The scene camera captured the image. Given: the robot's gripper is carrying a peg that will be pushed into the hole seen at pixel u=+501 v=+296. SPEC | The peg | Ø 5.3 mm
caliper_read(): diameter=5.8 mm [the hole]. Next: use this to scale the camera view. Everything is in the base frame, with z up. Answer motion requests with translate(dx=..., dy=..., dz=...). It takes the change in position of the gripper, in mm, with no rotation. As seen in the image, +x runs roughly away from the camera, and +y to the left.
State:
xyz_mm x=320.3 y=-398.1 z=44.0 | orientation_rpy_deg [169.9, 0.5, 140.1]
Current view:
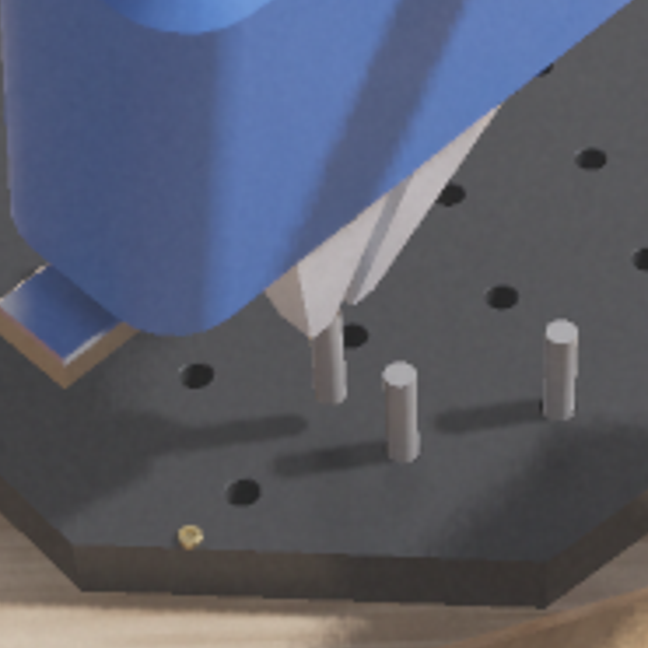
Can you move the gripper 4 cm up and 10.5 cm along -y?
translate(dx=0.0, dy=-105.0, dz=40.0)

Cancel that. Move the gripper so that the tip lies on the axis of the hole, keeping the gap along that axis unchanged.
translate(dx=29.6, dy=-28.4, dz=0.0)

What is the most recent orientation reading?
[169.9, 0.5, 140.1]
